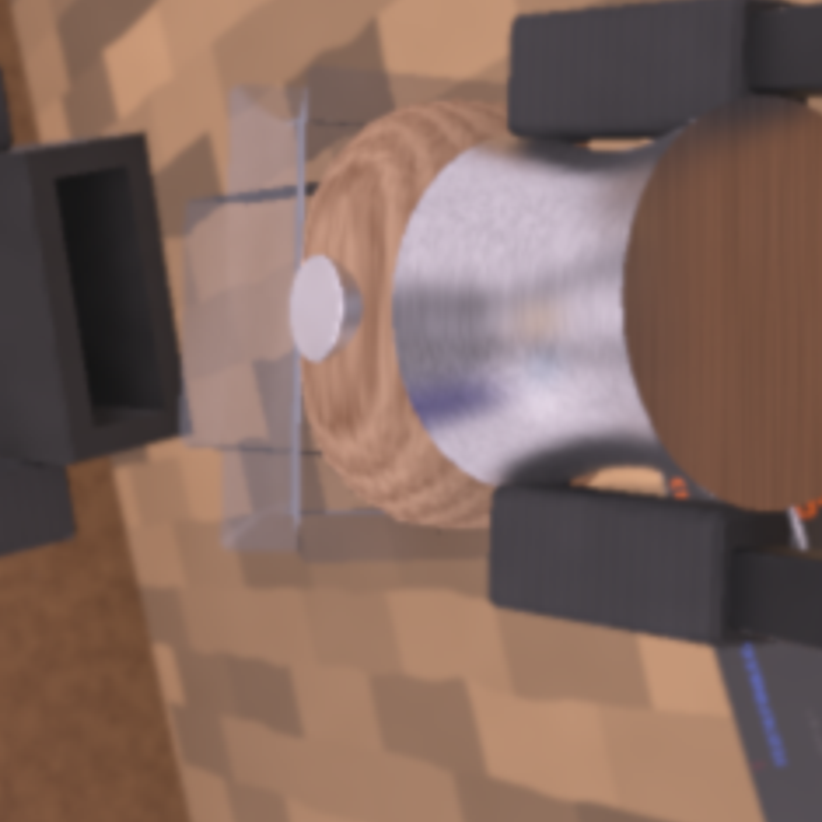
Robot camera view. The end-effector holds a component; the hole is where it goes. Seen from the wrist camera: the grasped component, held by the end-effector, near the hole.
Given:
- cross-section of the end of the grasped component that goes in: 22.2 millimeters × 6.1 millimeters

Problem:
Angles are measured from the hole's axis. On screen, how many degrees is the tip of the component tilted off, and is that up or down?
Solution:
1.5°, down

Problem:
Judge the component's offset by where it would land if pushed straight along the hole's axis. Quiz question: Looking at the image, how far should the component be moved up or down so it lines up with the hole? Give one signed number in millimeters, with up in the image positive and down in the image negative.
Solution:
+2.5 mm

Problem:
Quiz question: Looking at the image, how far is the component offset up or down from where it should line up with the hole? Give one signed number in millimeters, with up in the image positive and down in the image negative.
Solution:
-2.5 mm

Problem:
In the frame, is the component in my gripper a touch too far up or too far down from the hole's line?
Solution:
down

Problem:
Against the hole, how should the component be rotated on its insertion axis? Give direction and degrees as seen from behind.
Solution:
Anticlockwise 12.5°

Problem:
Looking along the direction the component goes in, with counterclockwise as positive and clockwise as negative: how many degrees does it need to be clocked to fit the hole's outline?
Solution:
12.5°

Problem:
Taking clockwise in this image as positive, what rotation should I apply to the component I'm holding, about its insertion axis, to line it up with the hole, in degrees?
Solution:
-12.5°

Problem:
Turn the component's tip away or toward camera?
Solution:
toward

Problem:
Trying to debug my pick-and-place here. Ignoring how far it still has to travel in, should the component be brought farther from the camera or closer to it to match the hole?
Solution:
Closer
